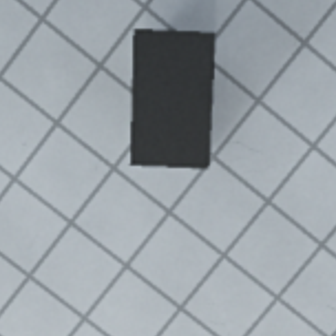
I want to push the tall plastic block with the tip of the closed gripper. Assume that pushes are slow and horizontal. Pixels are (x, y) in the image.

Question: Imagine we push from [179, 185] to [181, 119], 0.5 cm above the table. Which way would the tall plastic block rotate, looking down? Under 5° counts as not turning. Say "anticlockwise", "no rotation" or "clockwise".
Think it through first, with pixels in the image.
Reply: In the image, it goes mostly up.
The center of mass is at [177, 99]. Projected to the push's height, it's at [182, 99].
The push's line passes through the center of mass.
Pushing up, through the center of mass, slides it with almost no turn.
Answer: no rotation
